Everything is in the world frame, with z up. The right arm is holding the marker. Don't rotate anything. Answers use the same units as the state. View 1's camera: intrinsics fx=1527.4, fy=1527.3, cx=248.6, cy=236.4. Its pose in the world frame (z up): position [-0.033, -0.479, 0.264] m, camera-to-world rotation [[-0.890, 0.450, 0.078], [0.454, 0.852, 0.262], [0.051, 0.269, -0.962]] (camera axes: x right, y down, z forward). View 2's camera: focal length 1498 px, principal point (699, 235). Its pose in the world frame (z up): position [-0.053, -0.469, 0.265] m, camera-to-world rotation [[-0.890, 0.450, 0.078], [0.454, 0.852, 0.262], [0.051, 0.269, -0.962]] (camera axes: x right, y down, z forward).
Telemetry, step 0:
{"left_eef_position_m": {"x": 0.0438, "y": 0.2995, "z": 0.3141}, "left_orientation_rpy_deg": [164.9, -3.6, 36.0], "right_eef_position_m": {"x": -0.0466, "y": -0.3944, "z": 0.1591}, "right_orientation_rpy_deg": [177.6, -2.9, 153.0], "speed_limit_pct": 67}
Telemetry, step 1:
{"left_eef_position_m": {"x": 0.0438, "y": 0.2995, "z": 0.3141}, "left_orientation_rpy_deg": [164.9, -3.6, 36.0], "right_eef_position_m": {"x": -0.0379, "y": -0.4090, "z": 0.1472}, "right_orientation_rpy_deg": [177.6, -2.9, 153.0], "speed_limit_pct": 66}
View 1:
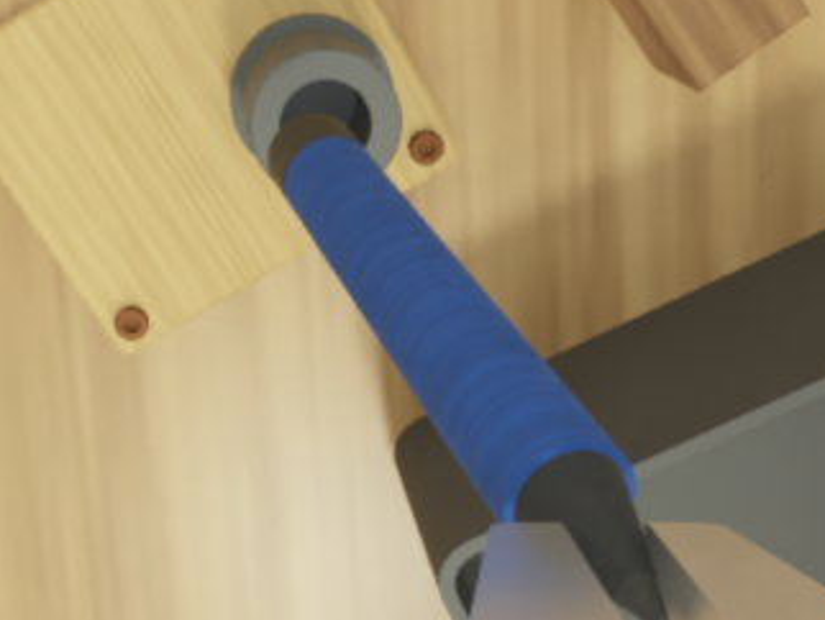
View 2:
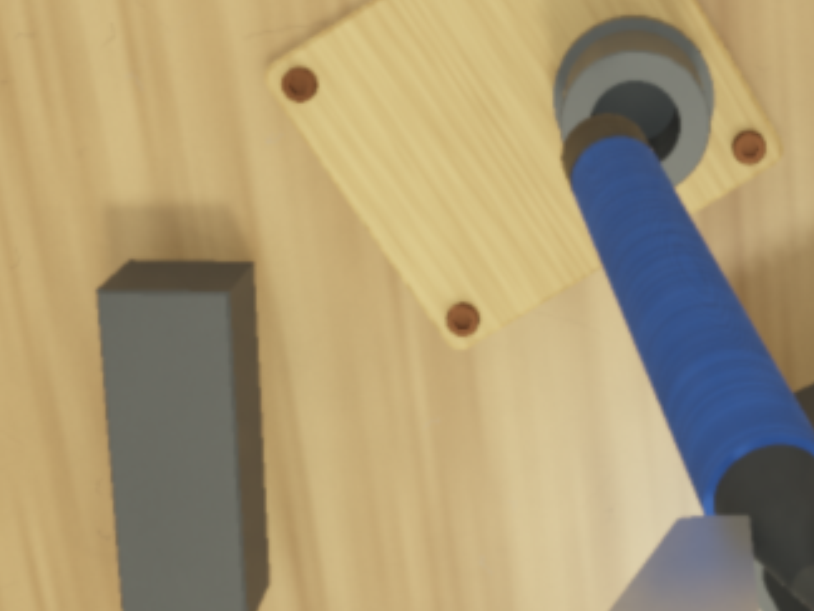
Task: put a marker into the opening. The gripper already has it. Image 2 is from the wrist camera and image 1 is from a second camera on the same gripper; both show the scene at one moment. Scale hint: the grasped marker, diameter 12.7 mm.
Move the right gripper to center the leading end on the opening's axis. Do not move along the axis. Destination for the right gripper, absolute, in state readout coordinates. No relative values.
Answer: {"x": -0.0417, "y": -0.4060, "z": 0.1472}
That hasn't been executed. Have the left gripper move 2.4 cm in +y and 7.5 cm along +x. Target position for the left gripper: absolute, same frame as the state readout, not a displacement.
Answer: {"x": 0.1188, "y": 0.3235, "z": 0.3141}
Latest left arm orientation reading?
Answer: [164.9, -3.6, 36.0]
